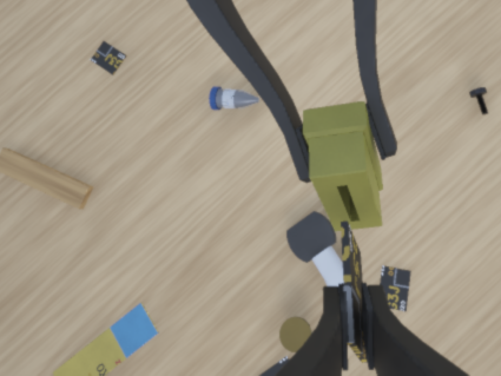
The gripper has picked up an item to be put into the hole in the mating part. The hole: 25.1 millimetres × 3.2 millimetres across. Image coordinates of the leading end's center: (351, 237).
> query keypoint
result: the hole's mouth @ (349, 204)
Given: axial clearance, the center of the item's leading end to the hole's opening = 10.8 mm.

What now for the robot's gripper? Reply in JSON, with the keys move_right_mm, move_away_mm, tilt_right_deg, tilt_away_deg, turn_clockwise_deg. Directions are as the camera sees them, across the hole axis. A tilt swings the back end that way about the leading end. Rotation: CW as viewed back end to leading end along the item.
{"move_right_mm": 0.0, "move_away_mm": -0.2, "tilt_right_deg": 0, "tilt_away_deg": 0, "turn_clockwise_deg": 0}
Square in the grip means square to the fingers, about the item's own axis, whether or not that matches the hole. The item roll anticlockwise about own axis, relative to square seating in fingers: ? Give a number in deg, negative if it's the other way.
11
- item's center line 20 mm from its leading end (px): (355, 306)
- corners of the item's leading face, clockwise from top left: (340, 221), (347, 220), (360, 251), (354, 252)
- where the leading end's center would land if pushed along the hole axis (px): (349, 204)
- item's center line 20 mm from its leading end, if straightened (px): (355, 305)
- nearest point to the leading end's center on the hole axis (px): (351, 237)
